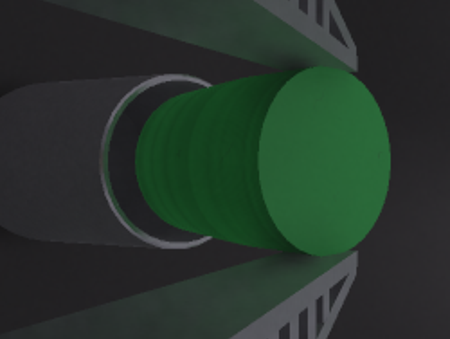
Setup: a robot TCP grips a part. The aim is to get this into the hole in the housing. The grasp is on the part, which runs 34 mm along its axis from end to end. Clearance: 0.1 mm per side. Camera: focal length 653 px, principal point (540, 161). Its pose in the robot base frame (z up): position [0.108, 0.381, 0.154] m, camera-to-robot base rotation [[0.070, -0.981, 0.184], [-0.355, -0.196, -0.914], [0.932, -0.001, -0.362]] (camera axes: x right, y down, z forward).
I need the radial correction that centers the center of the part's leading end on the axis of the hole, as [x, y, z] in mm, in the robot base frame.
[-0.2, 1.2, 0.0]
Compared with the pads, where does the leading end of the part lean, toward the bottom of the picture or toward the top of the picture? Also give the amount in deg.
0°
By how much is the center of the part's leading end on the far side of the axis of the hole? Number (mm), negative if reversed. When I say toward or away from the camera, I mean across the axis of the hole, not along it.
1.2
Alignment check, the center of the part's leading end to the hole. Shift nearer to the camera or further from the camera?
nearer
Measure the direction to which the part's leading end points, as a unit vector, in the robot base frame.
[0.00, -0.04, -1.00]
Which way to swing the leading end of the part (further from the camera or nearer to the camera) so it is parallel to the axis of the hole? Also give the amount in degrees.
2° nearer
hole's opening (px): (186, 161)
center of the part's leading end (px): (202, 161)
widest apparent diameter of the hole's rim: 163 px
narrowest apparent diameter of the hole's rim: 141 px
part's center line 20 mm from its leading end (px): (276, 161)
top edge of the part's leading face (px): (201, 92)
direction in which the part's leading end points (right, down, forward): [-0.92, 0.00, 0.40]
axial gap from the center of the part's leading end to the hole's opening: 2.9 mm
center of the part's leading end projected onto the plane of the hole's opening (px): (191, 161)
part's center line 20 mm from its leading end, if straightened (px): (279, 161)
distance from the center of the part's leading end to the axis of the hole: 1.2 mm
